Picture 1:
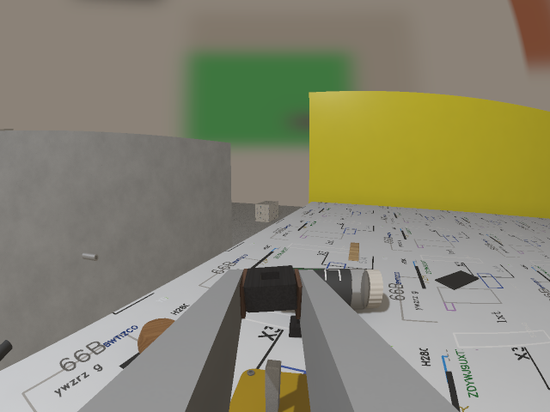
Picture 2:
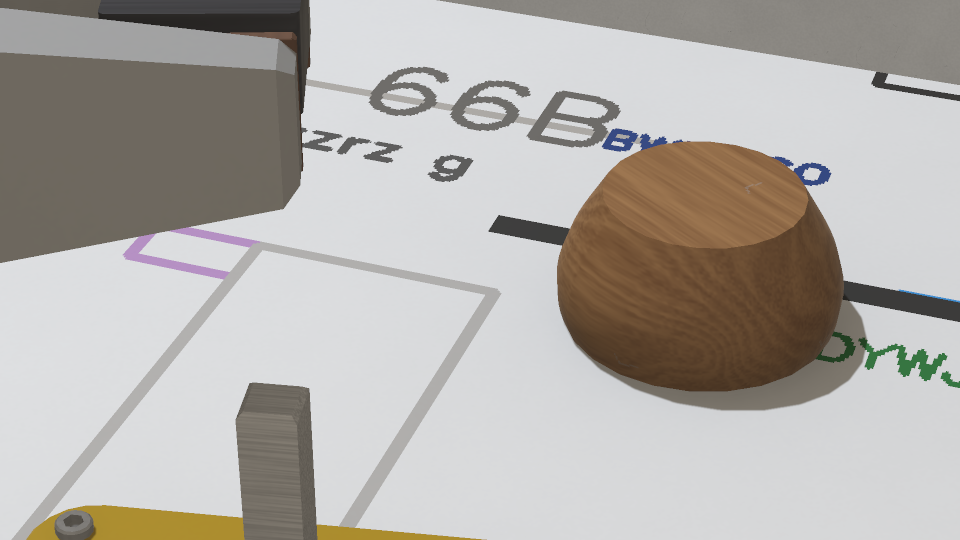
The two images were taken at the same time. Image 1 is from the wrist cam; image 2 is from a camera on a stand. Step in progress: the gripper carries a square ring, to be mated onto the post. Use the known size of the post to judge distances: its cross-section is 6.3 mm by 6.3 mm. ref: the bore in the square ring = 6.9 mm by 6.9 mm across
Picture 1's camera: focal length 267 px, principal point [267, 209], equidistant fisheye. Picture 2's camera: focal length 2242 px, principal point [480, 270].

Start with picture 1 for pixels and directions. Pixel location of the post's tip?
[273, 363]

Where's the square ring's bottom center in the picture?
[271, 299]

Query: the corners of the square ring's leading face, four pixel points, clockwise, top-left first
[250, 290], [293, 288], [297, 310], [246, 313]

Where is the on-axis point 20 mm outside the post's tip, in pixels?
[273, 329]

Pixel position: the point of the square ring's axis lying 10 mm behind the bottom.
[269, 276]

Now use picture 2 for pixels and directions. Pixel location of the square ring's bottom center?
[211, 79]

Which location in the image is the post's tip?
[272, 398]

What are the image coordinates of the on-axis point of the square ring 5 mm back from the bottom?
[208, 29]

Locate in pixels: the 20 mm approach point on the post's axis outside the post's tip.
[261, 233]

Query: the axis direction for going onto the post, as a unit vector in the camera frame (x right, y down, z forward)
[0.00, 0.83, 0.55]

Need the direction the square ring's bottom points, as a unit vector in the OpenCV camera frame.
[-0.01, 0.88, 0.48]

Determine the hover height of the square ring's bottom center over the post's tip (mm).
36.5 mm

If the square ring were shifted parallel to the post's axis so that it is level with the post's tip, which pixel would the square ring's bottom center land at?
[235, 393]

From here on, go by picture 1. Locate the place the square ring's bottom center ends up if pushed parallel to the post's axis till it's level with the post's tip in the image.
[271, 369]

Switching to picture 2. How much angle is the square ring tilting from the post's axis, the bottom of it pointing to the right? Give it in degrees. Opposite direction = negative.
-1

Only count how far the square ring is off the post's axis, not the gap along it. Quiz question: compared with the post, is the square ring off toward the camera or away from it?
Away from it

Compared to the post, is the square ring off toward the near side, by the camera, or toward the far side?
Toward the far side, 1.3 mm.

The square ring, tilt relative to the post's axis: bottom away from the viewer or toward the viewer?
Toward

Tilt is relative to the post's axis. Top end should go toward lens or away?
toward

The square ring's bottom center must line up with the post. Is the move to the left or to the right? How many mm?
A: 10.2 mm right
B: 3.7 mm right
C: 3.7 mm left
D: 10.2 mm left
B

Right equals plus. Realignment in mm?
3.7 mm

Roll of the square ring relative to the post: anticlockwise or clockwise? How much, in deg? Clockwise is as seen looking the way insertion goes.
Anticlockwise, 10°

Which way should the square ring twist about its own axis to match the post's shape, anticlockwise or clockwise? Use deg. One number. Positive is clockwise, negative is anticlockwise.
10

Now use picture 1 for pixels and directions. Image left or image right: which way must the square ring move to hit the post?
Image right

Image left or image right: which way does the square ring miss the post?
Image left
